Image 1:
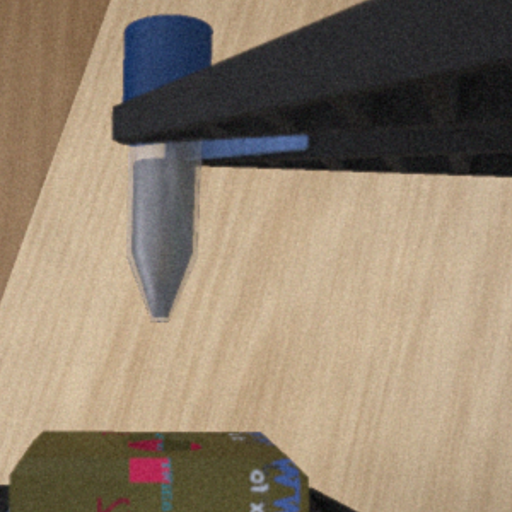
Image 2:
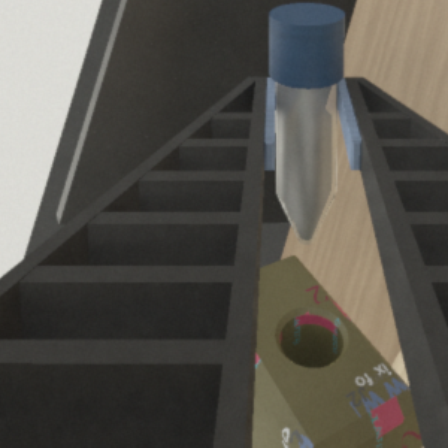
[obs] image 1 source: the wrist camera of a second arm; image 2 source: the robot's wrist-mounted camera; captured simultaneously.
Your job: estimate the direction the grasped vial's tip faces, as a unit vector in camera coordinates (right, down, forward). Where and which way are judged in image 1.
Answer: [-0.02, 1.00, 0.07]
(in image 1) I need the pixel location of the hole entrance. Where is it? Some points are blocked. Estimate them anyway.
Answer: x=164, y=441
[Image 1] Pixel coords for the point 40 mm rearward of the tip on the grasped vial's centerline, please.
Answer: x=166, y=78
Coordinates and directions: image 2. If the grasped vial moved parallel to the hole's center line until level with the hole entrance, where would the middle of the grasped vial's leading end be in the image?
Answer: x=303, y=334
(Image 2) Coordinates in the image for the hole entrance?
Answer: x=311, y=335
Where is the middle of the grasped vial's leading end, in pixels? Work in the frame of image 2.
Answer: x=305, y=239
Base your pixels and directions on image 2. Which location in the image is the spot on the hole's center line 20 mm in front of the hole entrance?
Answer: x=314, y=243
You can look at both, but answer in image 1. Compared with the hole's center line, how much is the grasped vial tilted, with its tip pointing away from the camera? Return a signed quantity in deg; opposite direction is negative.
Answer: +2
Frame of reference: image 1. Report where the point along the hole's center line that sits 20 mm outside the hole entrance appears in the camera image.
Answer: x=165, y=325
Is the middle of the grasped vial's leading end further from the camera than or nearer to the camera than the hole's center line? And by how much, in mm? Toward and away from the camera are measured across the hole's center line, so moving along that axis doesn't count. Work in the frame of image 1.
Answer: nearer, 1.4 mm
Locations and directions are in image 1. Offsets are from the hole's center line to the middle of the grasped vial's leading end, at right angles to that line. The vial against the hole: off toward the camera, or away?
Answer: toward the camera
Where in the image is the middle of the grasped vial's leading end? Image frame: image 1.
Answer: x=160, y=321
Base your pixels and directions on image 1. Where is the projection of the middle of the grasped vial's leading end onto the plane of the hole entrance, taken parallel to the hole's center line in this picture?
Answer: x=159, y=443
